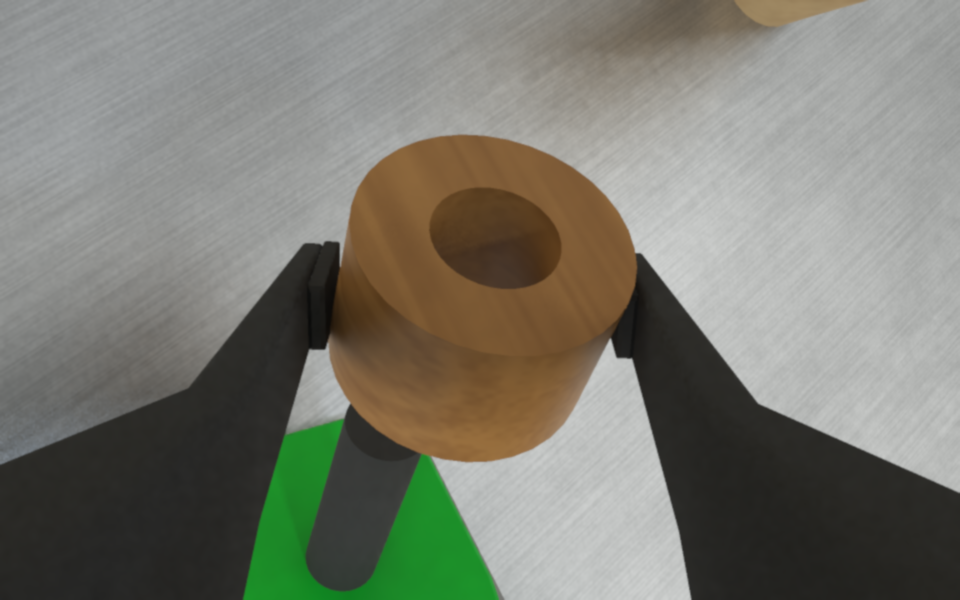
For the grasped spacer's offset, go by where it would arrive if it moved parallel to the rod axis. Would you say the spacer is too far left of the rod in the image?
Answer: No
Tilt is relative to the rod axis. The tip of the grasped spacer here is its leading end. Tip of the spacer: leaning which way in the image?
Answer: Right
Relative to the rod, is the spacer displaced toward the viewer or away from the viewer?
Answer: Toward the viewer
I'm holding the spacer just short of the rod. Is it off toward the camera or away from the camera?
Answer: It's off toward the camera.
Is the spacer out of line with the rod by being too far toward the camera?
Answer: Yes
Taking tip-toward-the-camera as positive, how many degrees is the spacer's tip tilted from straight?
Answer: -2 degrees
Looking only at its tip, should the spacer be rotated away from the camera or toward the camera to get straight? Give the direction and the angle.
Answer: Toward the camera, 2°
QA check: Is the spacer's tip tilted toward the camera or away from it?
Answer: The tip is tilted 2° away from the camera.
